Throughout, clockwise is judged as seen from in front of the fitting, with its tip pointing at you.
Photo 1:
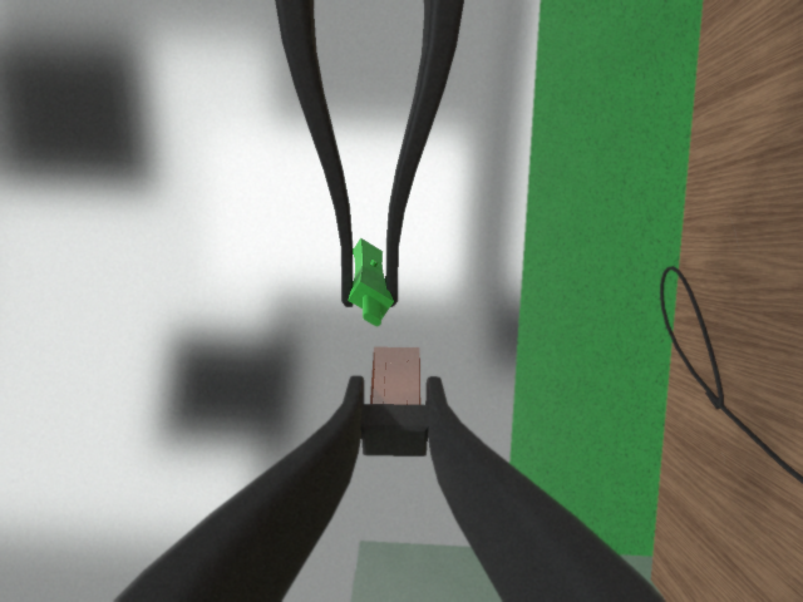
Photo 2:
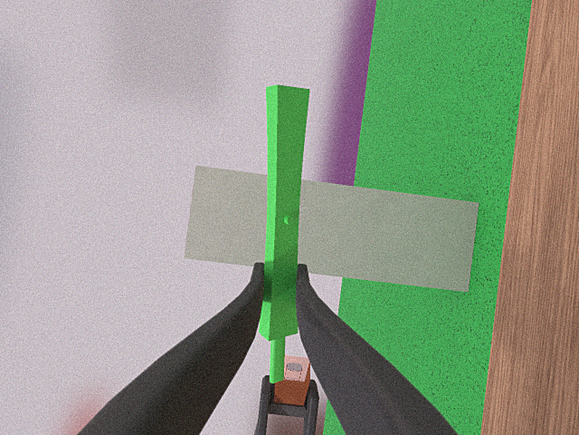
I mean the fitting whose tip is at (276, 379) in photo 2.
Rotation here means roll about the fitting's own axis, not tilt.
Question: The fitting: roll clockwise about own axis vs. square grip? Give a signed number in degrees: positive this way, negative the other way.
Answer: 32

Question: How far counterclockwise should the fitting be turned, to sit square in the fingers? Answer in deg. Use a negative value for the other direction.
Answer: 32

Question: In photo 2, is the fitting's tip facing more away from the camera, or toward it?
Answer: away

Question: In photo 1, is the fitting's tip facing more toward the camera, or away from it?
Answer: toward
